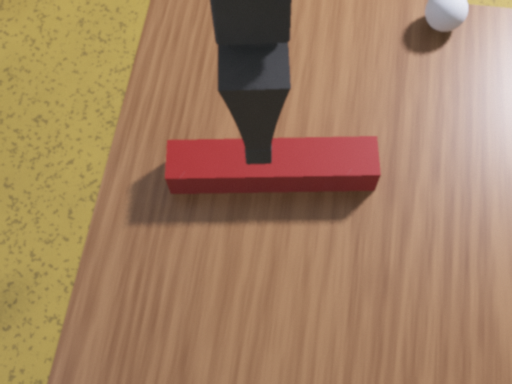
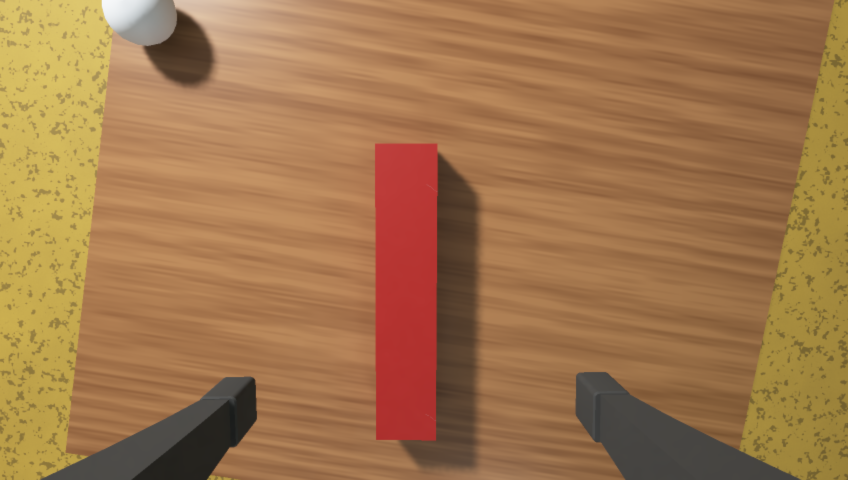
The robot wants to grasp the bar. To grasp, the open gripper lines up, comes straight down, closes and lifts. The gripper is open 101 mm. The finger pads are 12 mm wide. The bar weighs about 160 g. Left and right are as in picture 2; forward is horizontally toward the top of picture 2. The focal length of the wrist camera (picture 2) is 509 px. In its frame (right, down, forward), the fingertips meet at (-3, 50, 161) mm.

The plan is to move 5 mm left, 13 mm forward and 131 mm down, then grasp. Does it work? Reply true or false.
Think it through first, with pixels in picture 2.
Open fingertips: (322, 288) and (498, 286)
Their height above the table: 27 mm
Way in: clear.
The fingers overlap it by 4 mm from their tips.
Width at the pads: 34 mm
Once gripped, the pads press on it head-on.
Weight: about 160 g
Center of mass: (407, 290), 4 mm horizontally from the middle of where it's gripped
The pads can hold that.
Answer: true

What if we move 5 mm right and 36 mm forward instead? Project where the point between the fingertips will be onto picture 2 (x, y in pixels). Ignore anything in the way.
(431, 284)
